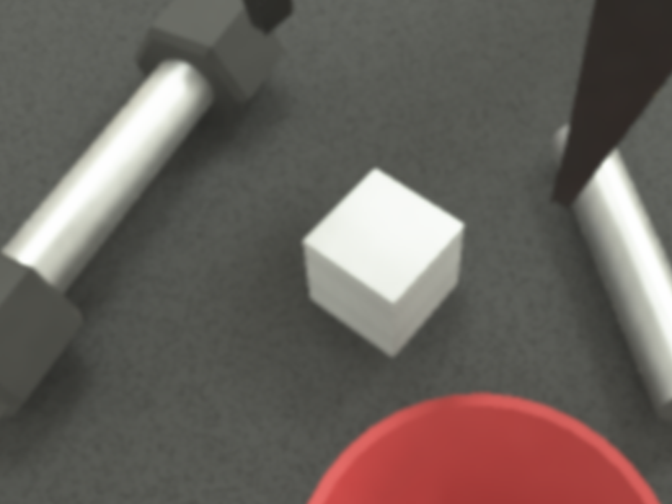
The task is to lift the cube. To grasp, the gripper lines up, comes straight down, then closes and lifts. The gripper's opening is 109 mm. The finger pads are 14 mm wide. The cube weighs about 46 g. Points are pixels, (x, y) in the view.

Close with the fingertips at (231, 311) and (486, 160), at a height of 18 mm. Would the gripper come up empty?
No.
